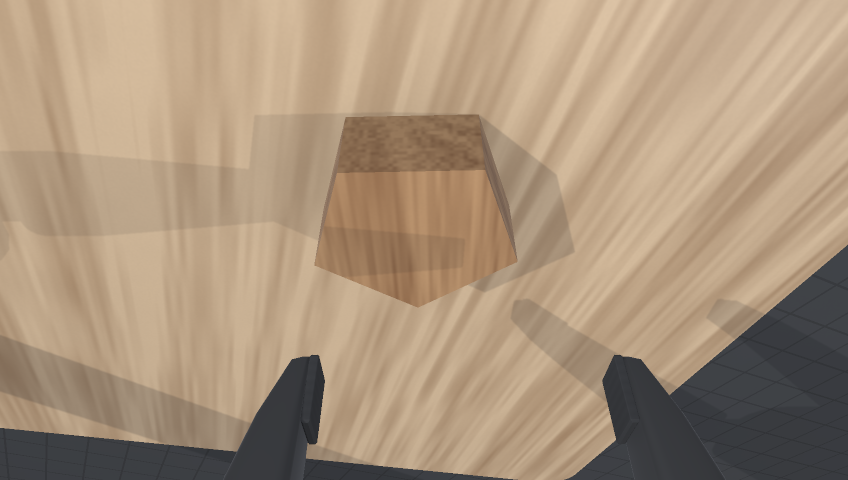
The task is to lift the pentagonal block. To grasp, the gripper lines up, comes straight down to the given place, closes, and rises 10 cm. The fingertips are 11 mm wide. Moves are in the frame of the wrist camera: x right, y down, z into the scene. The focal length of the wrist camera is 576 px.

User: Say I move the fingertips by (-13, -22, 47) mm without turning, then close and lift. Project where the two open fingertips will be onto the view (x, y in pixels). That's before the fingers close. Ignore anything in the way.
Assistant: (305, 261) and (514, 261)

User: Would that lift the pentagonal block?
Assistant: No
